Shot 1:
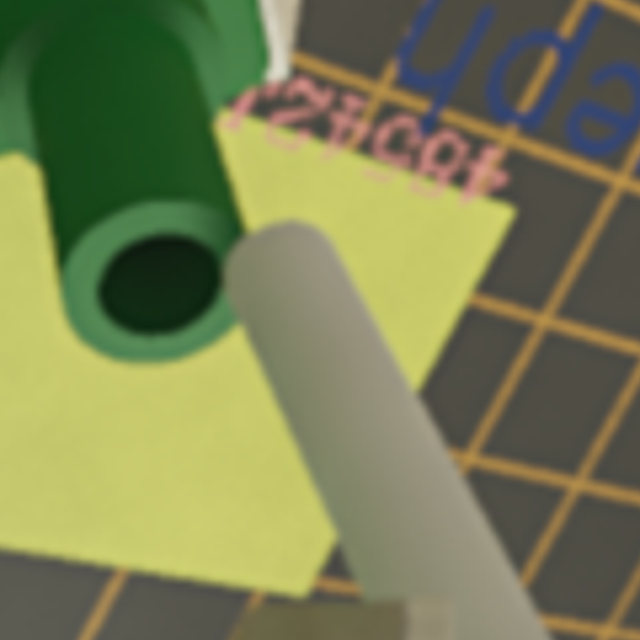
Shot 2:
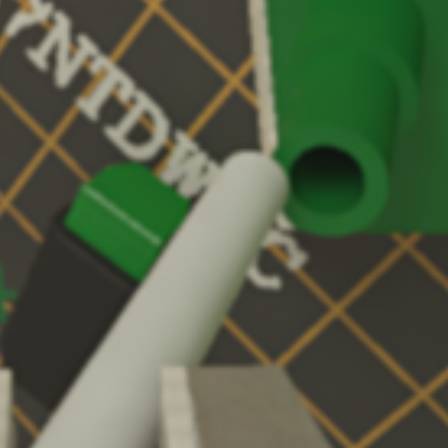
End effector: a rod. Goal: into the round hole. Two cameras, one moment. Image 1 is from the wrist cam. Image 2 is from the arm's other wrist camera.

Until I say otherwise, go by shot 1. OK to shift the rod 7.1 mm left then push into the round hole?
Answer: Not yet. Tilt the rod's rear end 5 deg left, pivoting on its tip. Then make that move, and push it straight in.
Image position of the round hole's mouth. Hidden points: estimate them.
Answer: (160, 285)
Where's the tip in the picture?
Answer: (280, 269)
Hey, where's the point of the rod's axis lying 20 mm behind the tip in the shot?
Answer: (384, 478)
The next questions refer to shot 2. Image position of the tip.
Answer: (253, 185)
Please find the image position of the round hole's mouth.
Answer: (326, 180)
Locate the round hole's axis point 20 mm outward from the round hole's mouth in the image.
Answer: (302, 276)
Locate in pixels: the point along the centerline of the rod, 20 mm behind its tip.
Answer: (196, 279)
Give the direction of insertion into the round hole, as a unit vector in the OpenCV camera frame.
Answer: [0.28, -0.26, 0.92]
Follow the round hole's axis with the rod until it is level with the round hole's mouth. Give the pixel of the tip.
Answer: (255, 178)
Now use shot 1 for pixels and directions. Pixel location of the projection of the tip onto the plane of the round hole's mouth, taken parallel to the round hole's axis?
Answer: (275, 255)
